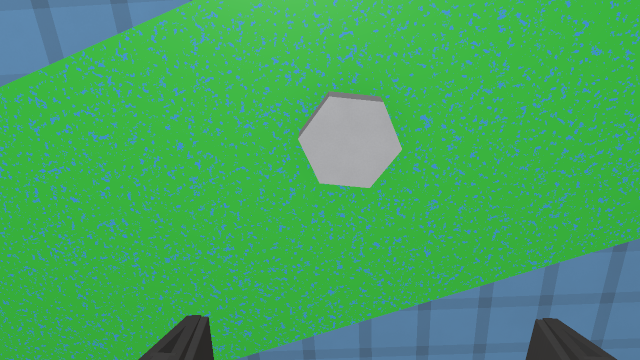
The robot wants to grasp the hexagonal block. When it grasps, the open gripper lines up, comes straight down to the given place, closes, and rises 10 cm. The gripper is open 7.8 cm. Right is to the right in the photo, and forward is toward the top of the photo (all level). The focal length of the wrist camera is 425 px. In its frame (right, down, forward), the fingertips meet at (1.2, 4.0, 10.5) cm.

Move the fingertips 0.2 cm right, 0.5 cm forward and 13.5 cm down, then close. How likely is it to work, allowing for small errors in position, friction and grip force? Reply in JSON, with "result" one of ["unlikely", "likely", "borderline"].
{"result": "unlikely"}

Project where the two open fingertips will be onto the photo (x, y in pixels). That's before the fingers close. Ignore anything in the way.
(276, 147) and (422, 148)

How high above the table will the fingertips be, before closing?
2.3 cm

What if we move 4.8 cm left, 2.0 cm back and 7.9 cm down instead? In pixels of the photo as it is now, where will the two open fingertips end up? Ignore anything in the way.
(150, 241) and (328, 242)
